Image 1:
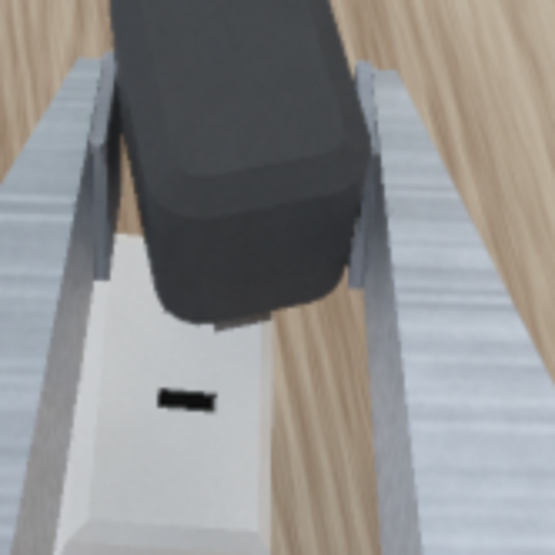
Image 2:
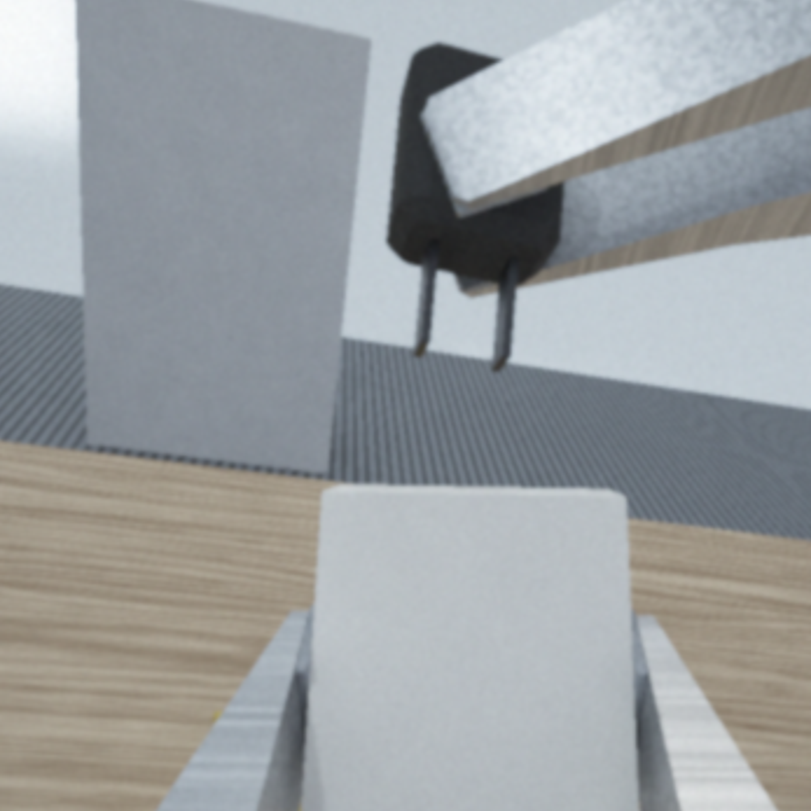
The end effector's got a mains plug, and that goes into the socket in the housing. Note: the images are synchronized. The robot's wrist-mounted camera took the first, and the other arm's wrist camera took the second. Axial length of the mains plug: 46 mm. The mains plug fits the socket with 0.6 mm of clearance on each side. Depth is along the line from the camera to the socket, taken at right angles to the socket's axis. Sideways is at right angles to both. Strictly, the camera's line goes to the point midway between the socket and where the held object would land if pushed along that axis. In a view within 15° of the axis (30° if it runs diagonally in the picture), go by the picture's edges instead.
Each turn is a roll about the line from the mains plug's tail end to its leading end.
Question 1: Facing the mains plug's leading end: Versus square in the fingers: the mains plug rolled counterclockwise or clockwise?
clockwise

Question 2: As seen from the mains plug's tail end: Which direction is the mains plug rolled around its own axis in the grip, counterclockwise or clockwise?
counterclockwise

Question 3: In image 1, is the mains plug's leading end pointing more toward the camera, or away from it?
away

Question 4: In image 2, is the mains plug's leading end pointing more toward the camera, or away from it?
toward
